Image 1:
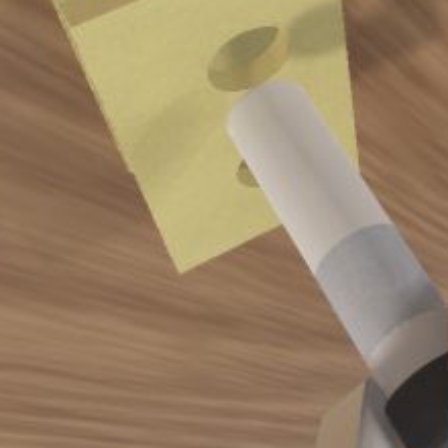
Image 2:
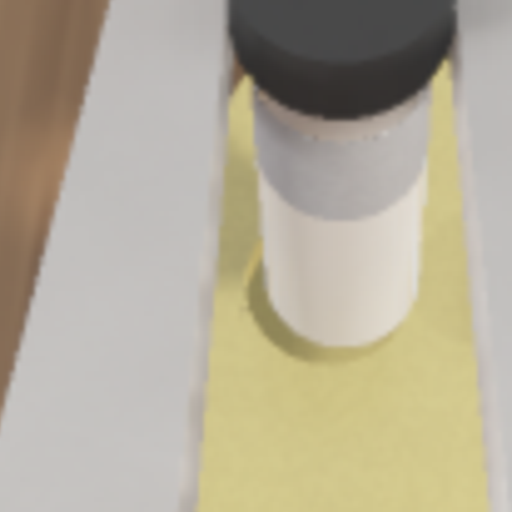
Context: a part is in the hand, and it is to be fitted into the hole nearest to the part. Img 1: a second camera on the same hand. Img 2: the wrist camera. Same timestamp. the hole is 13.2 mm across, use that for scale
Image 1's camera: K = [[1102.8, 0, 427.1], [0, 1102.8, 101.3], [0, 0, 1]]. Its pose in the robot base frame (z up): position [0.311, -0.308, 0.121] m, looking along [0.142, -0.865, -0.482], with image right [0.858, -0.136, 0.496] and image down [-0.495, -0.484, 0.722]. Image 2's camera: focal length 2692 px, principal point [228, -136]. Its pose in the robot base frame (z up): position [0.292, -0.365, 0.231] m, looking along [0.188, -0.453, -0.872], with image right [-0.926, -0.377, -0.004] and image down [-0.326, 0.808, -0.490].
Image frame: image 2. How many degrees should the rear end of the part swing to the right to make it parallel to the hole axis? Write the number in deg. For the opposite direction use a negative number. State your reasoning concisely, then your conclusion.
Tip at [342, 277]
30 mm back along its center line: [341, 116]
If it were straight, that would be at [356, 113]
The difference has a component of 15.0 px to the left
At about 15.16 px/mm, that's 15.0 / 15.16 = 1.0 mm
Its rear end leans asin(1.0 / 30) = 2° that way, so its tip points to the right
So: 2
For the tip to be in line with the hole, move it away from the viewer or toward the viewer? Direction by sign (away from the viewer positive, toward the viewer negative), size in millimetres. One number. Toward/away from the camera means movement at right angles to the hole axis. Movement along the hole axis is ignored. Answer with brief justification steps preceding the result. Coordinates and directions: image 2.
Image 2: tip at [342, 277], hole at [328, 284]
Image 1: tip at [263, 107], hole at [250, 59]
Let g be the gap along the axis, d the offset away from image 2's camera, and s the offset to the right in image 2
s ≈ 1.0 mm
In image 2 it looks 0.7 mm out along the axis: 0.35 g + 0.94 d - 0.01 s = 0.7
In image 1 it looks 6.4 mm out along the axis: 0.81 g + 0.56 d + 0.15 s = 6.4
Solving: g = 9.7 mm, d = -2.9 mm
So: 2.9
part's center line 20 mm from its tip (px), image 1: [333, 217]
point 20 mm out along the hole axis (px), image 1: [312, 164]
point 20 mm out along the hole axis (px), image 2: [335, 186]
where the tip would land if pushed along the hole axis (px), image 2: [338, 321]
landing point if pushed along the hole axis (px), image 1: [233, 56]
